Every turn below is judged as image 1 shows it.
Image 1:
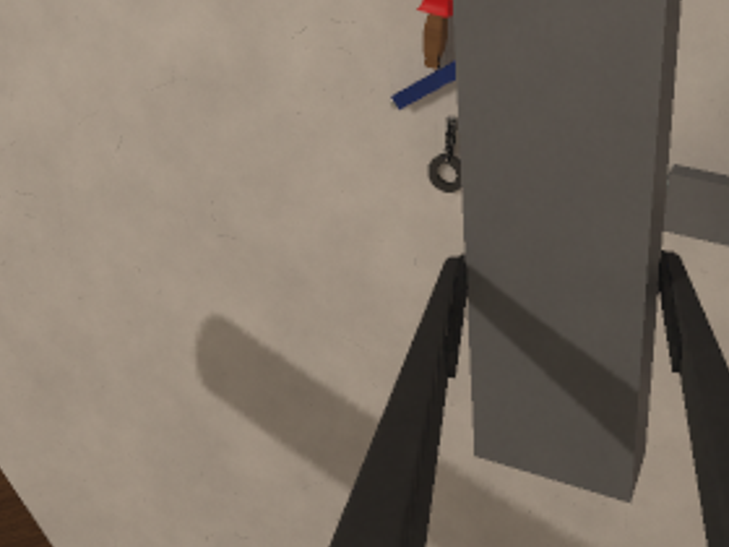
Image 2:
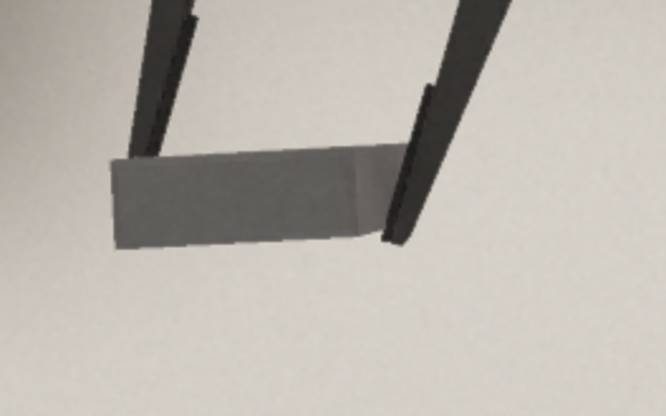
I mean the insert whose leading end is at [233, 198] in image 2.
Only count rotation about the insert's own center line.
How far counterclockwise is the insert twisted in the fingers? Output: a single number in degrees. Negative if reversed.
-19.3
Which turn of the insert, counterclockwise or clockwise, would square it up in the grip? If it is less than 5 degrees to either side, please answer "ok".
Counterclockwise
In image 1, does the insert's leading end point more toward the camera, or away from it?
Away
